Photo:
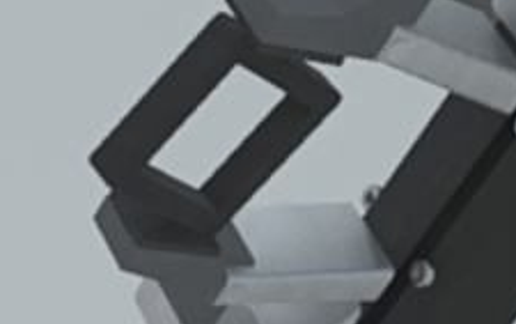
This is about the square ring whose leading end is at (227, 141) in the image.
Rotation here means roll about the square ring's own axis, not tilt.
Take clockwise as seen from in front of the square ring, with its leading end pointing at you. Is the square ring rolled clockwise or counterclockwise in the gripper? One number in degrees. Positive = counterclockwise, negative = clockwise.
-20
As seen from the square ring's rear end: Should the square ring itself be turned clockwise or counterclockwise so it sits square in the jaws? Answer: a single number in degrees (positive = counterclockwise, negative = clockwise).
-20
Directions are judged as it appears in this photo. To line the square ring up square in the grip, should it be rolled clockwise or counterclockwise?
counterclockwise
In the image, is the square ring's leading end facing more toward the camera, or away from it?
toward
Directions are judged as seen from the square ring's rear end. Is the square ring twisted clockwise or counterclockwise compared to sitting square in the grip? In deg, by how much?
counterclockwise, 20°
